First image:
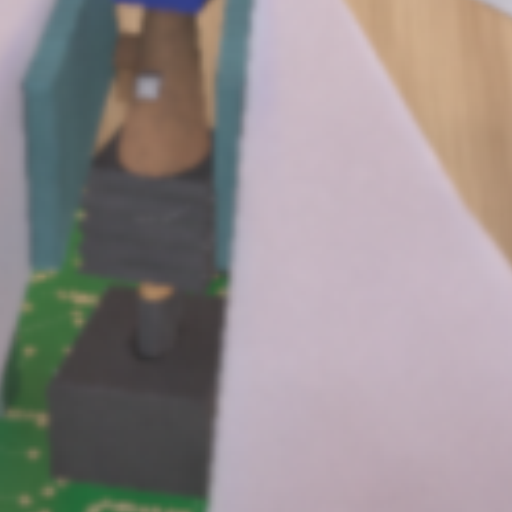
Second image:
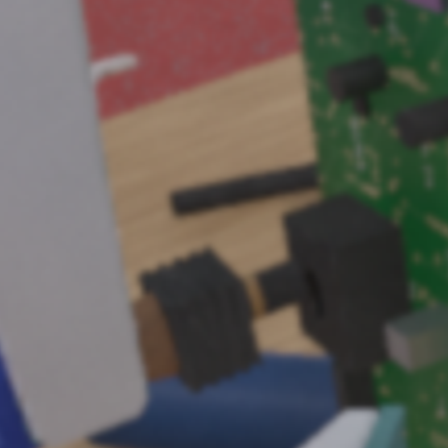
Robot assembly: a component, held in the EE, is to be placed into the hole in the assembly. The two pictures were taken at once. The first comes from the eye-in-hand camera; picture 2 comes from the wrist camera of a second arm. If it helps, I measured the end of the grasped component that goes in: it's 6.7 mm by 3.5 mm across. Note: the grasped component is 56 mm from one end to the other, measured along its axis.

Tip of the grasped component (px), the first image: [157, 339]
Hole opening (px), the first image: [153, 338]
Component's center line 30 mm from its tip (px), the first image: [168, 46]
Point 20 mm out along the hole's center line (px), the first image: [148, 152]
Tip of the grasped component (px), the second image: [298, 279]
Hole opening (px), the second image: [314, 294]
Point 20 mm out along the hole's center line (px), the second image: [179, 345]
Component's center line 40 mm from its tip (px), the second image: [20, 393]
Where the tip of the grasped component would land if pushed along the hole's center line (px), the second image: [308, 275]
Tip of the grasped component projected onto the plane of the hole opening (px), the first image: [158, 353]

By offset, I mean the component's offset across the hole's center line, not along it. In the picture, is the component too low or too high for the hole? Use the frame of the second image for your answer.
It's too high in the picture.

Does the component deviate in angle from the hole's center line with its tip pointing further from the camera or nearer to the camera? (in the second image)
Nearer

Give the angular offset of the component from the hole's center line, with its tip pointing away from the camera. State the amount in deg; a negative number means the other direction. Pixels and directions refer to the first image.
-2.3

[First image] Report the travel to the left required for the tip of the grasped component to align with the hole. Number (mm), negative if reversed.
0

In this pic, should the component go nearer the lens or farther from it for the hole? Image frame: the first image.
Farther

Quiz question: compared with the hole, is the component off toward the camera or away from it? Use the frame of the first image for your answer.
Toward it
